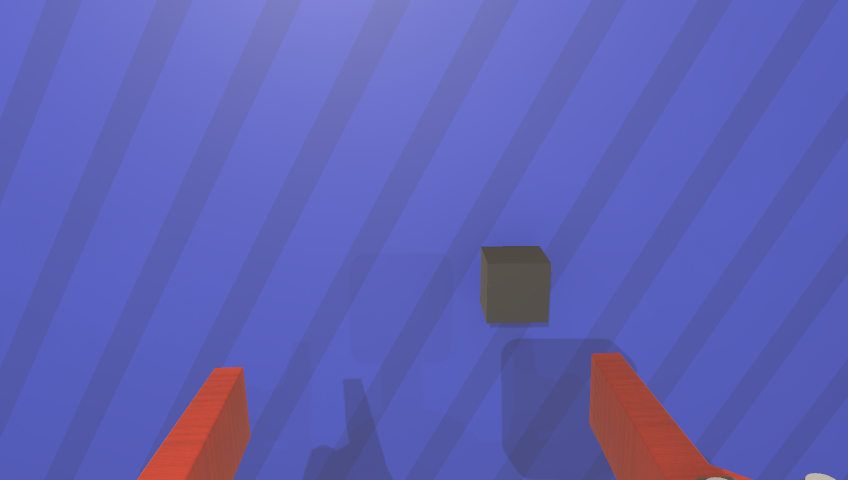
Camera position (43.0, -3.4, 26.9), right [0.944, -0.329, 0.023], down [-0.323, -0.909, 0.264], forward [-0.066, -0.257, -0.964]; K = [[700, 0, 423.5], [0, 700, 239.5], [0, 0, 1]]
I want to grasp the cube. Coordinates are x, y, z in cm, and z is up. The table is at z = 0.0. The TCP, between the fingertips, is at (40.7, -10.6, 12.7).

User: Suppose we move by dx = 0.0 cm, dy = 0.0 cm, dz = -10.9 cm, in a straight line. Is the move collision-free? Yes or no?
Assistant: No

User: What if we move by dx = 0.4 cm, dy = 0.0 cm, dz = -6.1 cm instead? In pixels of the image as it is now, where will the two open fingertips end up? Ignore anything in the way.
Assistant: (302, 301) and (552, 292)

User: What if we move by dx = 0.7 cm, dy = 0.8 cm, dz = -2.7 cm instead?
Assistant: (284, 317) and (583, 306)

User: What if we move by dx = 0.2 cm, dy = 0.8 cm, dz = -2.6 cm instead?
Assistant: (263, 325) and (563, 314)

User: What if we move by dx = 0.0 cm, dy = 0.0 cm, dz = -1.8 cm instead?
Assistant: (263, 367) and (571, 355)

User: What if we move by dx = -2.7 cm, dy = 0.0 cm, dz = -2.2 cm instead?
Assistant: (168, 395) and (468, 383)
